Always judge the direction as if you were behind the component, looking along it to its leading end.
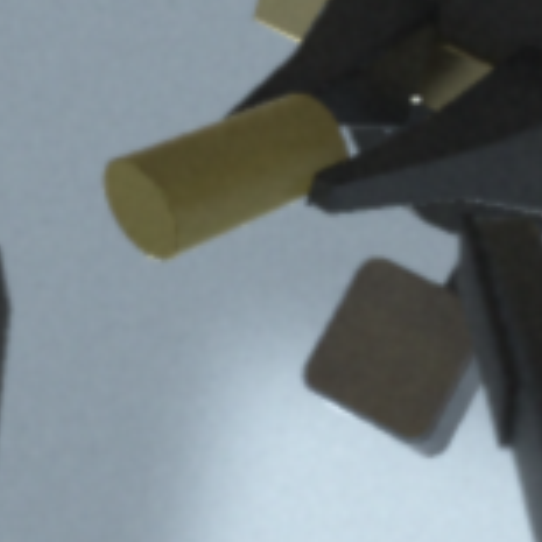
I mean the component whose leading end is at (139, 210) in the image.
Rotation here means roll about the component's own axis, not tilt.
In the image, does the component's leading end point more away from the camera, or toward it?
toward
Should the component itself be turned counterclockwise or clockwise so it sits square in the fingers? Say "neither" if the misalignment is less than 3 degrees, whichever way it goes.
clockwise
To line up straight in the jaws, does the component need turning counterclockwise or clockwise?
clockwise
